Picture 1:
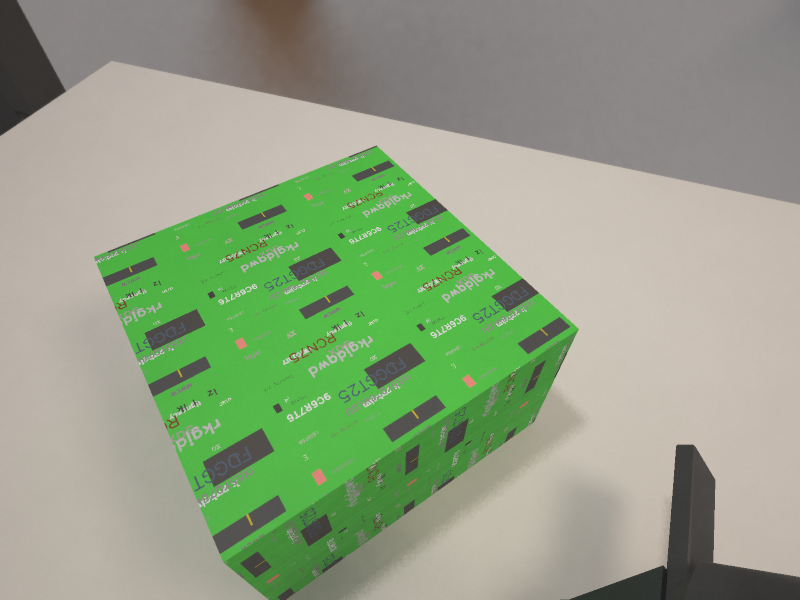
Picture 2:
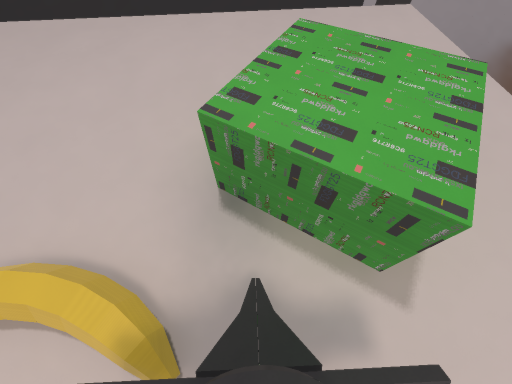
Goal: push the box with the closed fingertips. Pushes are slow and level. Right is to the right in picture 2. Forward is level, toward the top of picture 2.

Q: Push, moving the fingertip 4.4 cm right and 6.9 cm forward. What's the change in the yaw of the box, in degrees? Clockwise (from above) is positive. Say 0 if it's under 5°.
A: 0
